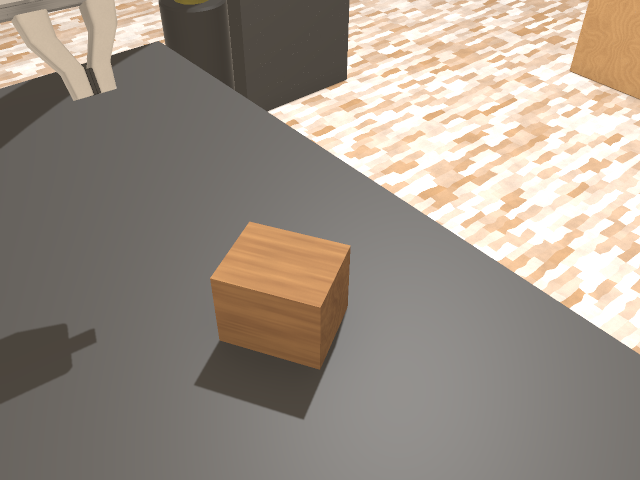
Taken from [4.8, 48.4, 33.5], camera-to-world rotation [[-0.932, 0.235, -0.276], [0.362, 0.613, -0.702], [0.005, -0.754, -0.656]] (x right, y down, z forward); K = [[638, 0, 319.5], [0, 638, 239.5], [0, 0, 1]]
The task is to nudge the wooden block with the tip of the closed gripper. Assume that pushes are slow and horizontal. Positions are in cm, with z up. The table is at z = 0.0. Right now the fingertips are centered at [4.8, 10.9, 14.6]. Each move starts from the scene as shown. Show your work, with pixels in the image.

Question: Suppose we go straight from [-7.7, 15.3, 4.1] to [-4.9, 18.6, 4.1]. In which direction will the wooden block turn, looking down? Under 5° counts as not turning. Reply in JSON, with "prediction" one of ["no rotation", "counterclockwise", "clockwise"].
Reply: Center of mass: [283, 293]
Path: [314, 225] to [292, 264]
The line of the push goes through the center of mass.
That leaves almost no lever to turn it.
Answer: {"prediction": "no rotation"}

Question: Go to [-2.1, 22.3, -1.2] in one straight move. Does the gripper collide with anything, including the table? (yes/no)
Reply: Path of the gripper's tip: [95, 94] to [273, 366]
Height above the table: 14.6 cm to -1.2 cm
After 12.4 cm, a finger hits the wooden block at [226, 259].
Answer: yes

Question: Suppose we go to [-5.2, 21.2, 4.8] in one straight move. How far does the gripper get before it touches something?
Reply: Path of the gripper's tip: [95, 94] to [309, 280]
Height above the table: 14.6 cm to 4.8 cm
After 15.0 cm, a finger hits the wooden block at [261, 259].
Answer: About 15.0 cm
